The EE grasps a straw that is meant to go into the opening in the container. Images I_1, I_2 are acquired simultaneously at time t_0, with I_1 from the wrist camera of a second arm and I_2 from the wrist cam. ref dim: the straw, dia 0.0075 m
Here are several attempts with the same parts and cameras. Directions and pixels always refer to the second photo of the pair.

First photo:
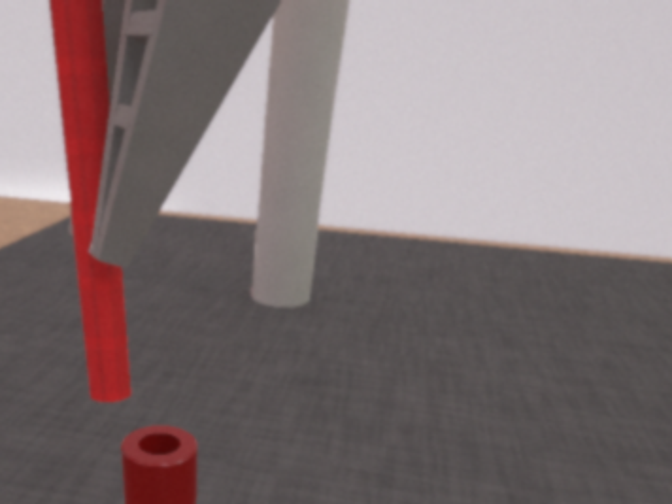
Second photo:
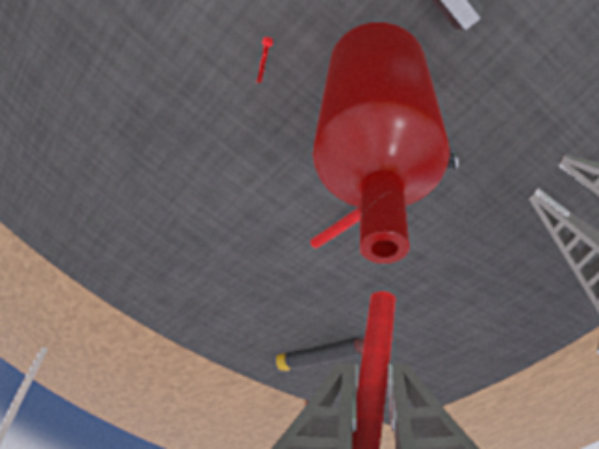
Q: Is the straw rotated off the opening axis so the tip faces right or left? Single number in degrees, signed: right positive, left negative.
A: 6
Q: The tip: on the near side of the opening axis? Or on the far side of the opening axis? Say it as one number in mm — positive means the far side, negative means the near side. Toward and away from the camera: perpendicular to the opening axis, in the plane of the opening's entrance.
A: 9.3
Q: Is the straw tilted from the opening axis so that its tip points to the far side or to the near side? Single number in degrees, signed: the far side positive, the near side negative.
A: 1
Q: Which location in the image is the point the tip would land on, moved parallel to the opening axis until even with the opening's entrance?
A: (382, 267)

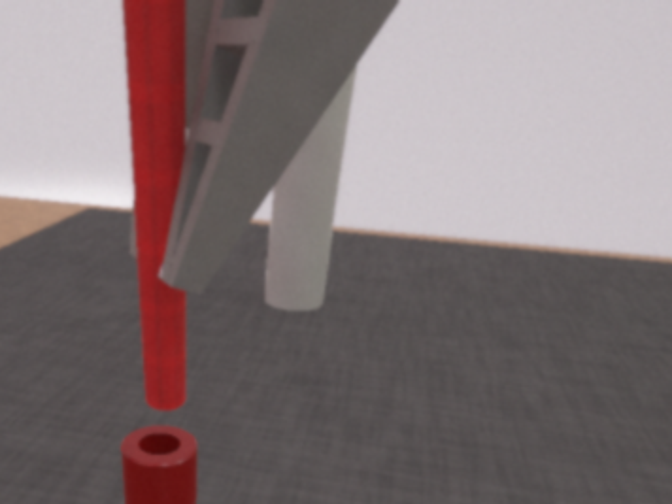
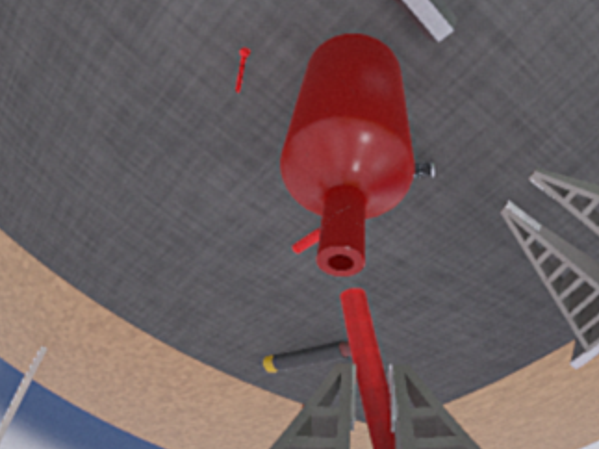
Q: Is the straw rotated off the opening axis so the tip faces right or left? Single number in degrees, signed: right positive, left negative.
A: -11
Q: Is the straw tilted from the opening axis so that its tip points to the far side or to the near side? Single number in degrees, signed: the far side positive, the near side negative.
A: -5
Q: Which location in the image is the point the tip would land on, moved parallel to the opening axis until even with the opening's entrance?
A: (353, 263)

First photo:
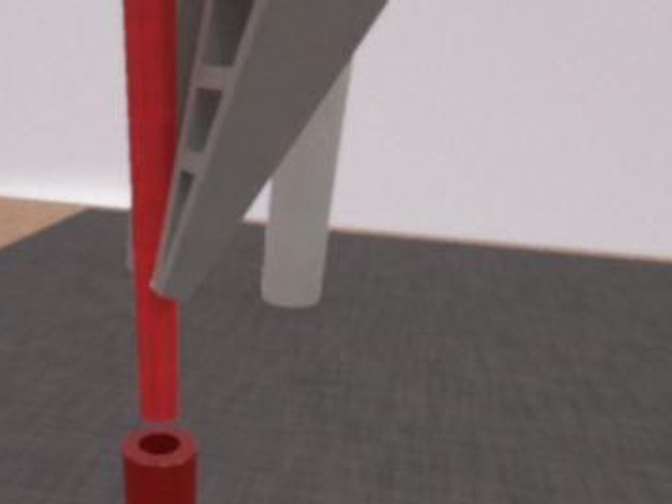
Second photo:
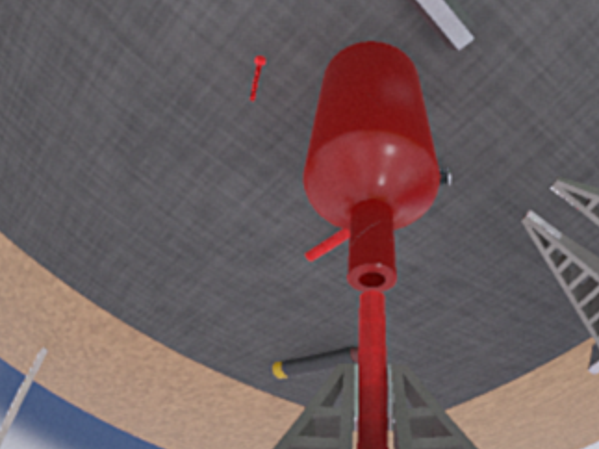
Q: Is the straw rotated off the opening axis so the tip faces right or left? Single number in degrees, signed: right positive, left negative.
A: 0
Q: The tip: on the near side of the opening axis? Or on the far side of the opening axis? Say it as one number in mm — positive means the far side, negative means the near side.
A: 0.0
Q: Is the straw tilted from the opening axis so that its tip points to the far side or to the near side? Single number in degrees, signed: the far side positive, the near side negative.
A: 0
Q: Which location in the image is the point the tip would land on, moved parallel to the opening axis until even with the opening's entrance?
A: (372, 280)
